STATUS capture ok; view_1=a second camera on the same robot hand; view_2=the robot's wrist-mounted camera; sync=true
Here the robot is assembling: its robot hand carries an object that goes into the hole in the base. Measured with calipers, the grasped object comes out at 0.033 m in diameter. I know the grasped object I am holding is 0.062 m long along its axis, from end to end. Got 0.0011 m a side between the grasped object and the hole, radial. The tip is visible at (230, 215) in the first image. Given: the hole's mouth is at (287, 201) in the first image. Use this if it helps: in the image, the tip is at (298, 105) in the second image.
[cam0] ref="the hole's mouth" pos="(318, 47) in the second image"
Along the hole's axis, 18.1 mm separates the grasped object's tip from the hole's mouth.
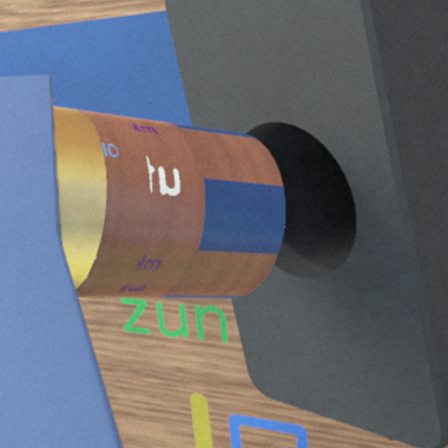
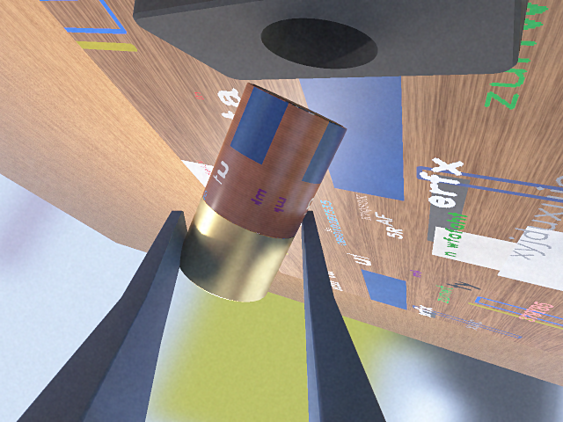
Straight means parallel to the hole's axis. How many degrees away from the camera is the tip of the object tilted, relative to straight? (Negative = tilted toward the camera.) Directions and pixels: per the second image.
-15°
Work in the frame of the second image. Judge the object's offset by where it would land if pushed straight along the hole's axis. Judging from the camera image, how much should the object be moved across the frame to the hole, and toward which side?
3 mm toward the right
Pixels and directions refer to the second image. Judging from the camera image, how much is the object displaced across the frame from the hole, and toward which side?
3 mm toward the left
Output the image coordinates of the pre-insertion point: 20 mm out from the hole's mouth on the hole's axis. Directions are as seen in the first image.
(220, 230)
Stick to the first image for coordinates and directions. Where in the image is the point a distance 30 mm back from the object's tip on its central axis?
(97, 205)
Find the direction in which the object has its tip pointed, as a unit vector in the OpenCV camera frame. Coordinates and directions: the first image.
[0.88, 0.09, 0.48]
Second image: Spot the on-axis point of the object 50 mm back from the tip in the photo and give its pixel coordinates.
(235, 245)
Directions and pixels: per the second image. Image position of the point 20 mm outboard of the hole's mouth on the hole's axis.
(308, 113)
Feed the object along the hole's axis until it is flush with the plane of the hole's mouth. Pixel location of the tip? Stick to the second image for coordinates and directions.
(307, 45)
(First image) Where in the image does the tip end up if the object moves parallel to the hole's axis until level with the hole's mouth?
(291, 189)
